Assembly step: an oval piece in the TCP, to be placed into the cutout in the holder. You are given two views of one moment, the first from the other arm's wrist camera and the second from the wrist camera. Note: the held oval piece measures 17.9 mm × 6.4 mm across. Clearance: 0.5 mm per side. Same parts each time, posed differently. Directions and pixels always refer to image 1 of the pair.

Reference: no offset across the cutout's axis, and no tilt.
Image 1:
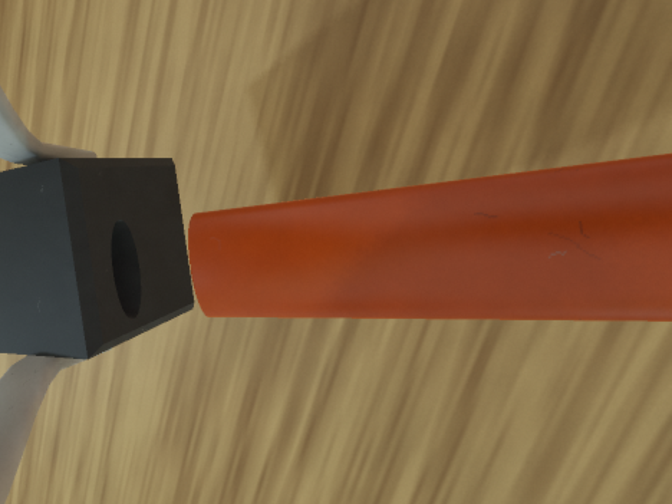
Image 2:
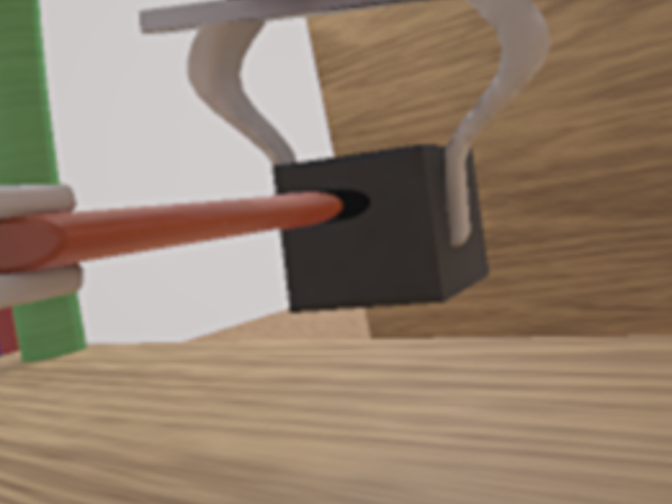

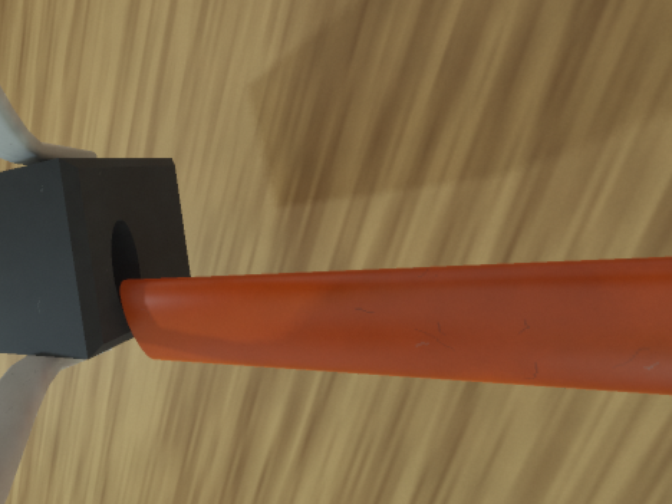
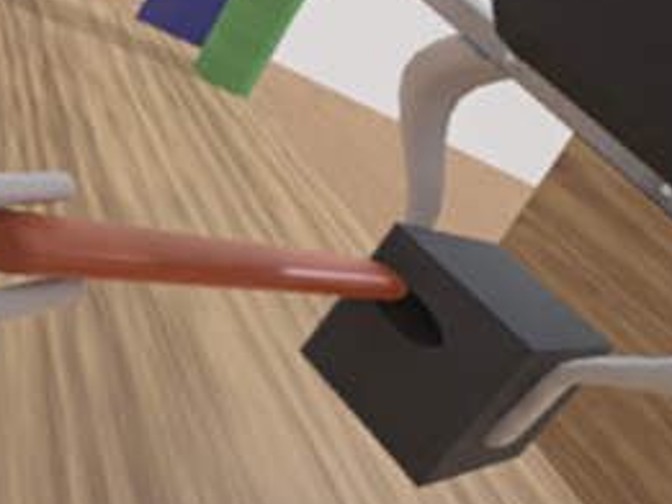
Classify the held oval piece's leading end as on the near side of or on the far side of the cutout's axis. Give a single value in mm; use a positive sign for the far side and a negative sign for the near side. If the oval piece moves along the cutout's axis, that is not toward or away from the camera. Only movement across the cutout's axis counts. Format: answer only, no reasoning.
2.4
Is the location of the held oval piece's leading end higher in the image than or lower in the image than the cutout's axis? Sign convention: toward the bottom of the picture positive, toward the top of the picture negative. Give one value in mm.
9.6
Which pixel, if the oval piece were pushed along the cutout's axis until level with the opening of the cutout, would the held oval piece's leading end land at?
[134, 320]

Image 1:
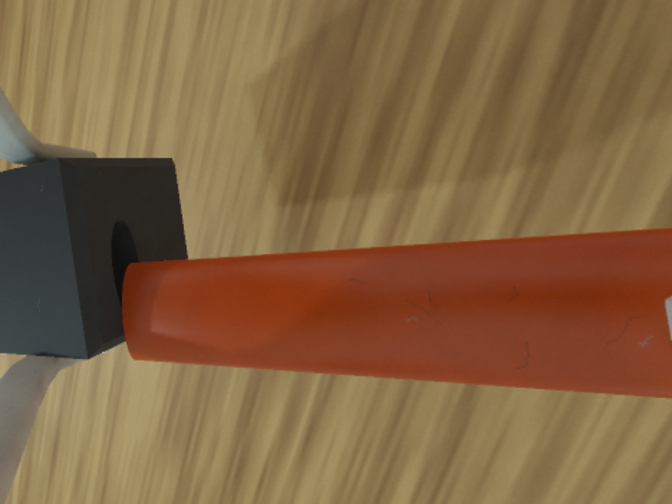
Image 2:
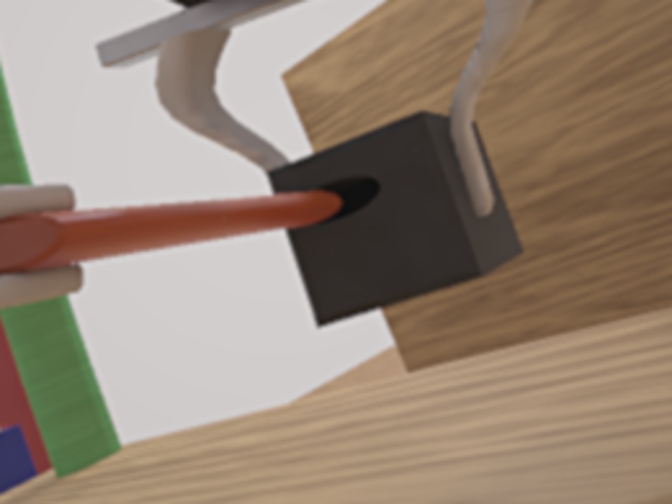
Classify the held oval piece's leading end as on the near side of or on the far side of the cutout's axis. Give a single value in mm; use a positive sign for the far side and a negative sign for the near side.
1.0
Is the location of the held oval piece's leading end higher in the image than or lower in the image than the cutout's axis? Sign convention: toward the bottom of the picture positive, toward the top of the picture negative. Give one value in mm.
7.8
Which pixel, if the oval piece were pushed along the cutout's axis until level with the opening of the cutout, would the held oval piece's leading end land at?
[130, 311]

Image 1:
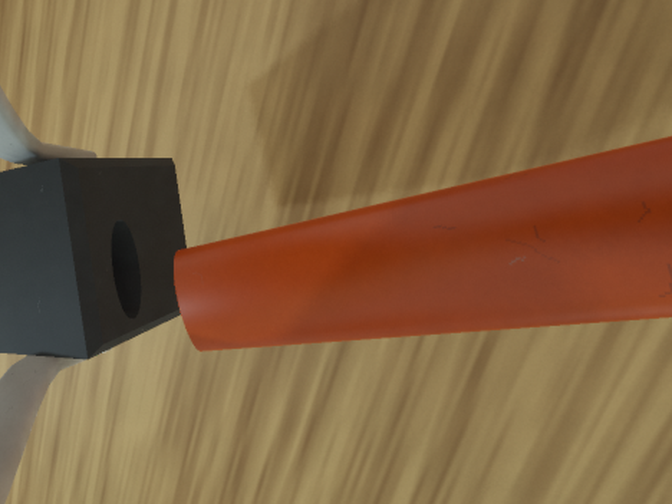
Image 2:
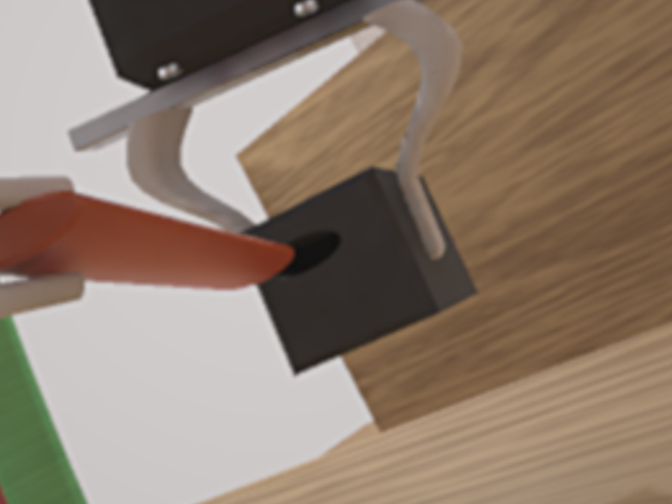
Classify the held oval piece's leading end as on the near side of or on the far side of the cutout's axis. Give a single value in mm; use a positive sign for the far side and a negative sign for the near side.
1.0
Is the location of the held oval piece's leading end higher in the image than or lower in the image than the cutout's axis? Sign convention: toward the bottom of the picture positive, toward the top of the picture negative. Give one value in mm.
6.0
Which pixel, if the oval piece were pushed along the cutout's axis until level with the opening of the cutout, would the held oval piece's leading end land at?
[130, 301]
